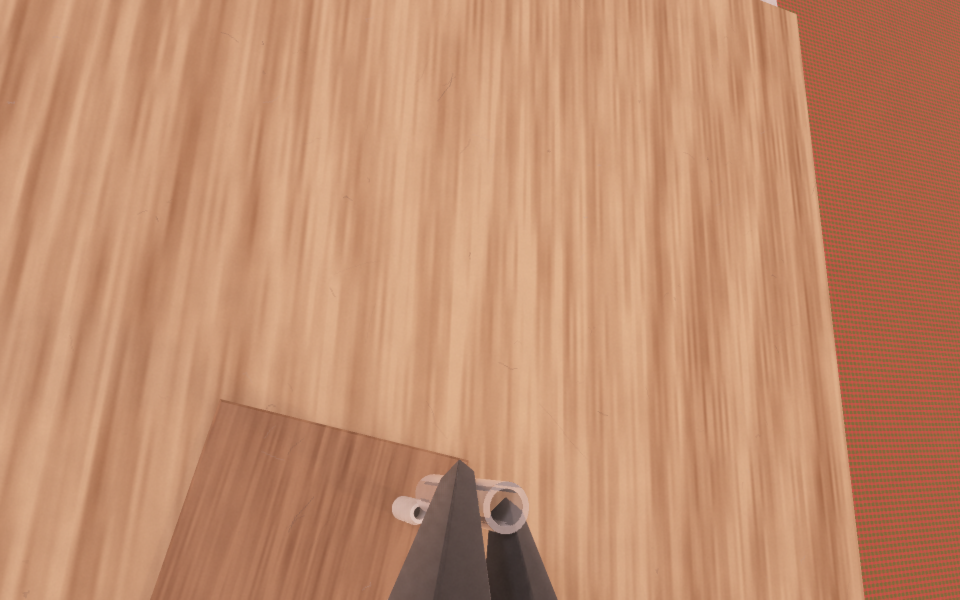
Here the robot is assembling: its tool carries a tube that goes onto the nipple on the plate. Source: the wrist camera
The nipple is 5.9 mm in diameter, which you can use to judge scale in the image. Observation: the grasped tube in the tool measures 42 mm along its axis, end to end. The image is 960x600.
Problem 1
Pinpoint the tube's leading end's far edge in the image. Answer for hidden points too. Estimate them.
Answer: (449, 497)
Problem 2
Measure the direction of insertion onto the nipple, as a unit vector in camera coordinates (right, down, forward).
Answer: [-0.37, 0.22, 0.90]
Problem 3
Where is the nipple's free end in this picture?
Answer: (419, 513)
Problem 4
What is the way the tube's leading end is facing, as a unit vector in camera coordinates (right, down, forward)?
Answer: [-0.37, 0.22, 0.90]
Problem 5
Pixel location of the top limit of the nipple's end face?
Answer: (422, 503)
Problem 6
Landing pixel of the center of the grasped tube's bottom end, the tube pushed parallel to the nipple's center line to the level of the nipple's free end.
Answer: (431, 493)
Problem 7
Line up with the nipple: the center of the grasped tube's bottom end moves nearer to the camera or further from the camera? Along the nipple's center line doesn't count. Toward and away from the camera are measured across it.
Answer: nearer
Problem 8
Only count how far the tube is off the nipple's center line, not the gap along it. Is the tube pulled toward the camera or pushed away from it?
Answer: pushed
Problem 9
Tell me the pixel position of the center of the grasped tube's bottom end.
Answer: (432, 493)
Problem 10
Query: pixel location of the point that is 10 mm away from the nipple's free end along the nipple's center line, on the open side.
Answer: (432, 517)
